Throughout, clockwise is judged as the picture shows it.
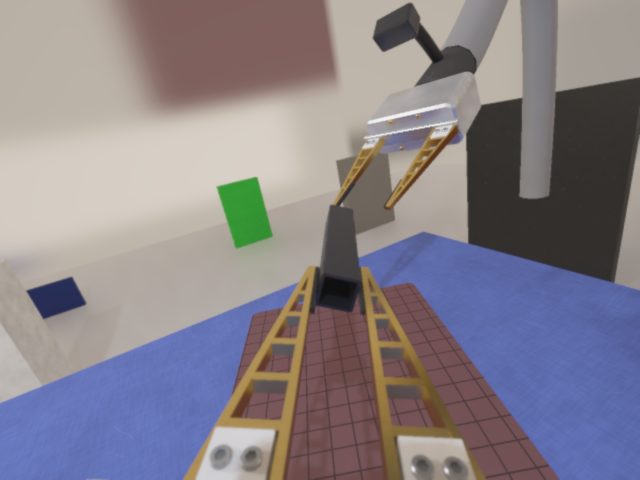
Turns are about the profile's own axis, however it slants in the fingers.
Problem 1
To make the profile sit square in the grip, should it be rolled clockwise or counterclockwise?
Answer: counterclockwise
